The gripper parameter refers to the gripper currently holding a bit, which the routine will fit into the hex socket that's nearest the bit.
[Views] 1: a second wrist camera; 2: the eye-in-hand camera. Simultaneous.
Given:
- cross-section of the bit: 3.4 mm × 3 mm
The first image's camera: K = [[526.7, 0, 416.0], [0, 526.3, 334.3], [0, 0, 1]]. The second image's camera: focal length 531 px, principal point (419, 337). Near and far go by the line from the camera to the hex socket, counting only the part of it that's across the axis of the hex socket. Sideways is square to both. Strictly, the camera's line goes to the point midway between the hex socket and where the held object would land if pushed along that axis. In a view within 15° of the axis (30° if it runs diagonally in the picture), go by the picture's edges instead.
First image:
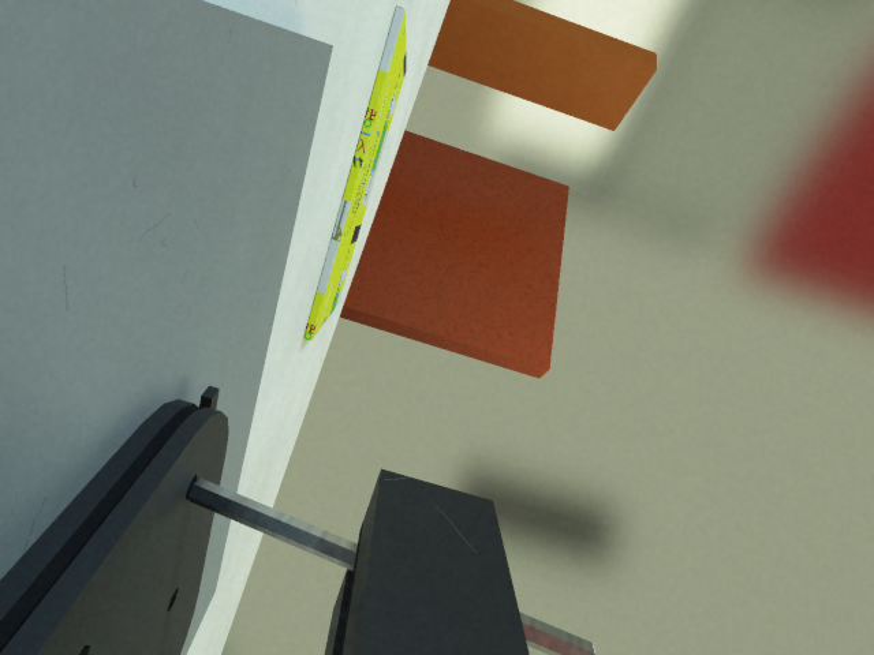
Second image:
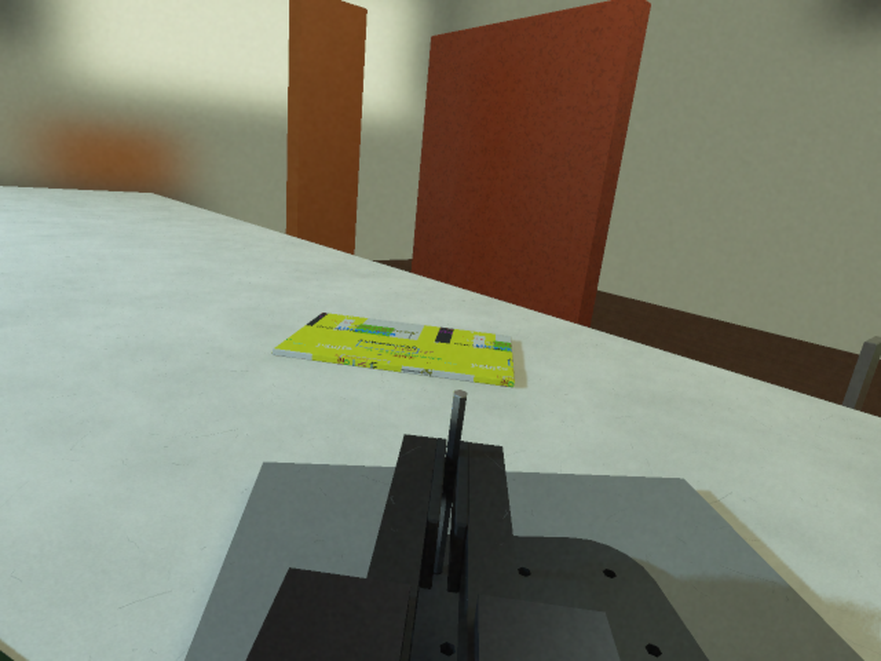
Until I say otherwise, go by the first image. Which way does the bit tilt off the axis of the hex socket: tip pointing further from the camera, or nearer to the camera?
further

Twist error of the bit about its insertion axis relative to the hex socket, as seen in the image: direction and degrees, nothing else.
clockwise 9.5°

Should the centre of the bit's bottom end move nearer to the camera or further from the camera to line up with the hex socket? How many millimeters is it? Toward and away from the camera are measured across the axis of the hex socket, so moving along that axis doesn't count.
0.0 mm

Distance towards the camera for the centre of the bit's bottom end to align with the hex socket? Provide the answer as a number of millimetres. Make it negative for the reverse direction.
0.0

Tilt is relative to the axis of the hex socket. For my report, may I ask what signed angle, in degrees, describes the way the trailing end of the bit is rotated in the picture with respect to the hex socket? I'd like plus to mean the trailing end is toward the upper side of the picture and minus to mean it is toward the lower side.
-6.9°

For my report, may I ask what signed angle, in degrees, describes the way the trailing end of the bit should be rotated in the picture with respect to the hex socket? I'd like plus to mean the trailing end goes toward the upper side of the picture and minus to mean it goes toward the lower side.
+6.9°
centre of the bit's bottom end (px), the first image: (194, 489)
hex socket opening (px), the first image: (191, 487)
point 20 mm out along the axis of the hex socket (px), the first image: (327, 524)
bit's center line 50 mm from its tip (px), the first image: (530, 631)
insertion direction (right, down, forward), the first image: [-0.95, -0.29, -0.08]
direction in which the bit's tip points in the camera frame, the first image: [-0.93, -0.35, 0.10]
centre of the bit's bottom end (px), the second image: (436, 569)
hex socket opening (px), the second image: (436, 570)
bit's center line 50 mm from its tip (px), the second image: (456, 422)
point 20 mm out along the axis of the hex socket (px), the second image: (443, 507)
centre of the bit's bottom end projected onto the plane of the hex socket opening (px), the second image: (436, 570)
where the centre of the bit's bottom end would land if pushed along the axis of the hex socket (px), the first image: (191, 488)

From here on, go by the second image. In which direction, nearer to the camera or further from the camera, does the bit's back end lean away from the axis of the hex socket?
nearer

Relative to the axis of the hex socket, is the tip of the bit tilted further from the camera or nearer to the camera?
further
